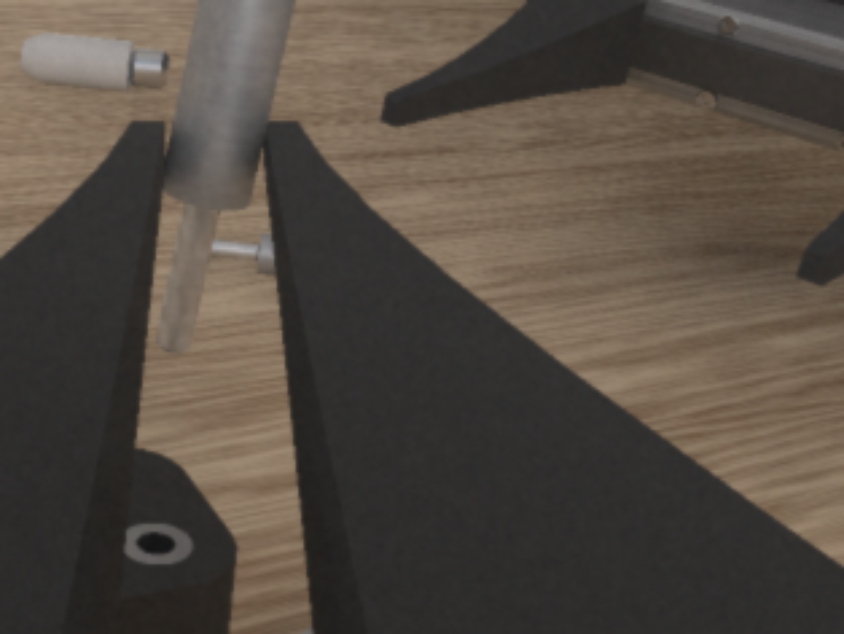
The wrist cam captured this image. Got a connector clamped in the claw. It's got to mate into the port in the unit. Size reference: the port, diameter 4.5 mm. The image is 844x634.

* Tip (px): (171, 347)
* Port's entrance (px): (155, 543)
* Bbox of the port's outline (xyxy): [136, 532, 175, 555]
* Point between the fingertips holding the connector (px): (214, 143)
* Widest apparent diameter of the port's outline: 40 px
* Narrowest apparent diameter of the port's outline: 23 px
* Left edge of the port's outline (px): (136, 542)
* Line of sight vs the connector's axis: 66.2°
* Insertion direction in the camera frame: [-0.08, 0.97, 0.23]
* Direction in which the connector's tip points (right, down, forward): [-0.20, 0.95, 0.22]
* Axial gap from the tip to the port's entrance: 24.1 mm
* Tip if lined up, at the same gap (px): (171, 348)
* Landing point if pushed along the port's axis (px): (155, 543)

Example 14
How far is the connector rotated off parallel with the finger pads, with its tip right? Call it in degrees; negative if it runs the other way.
-11.7

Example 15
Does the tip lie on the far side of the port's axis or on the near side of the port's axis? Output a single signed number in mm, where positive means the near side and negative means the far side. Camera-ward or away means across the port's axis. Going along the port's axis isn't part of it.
0.0
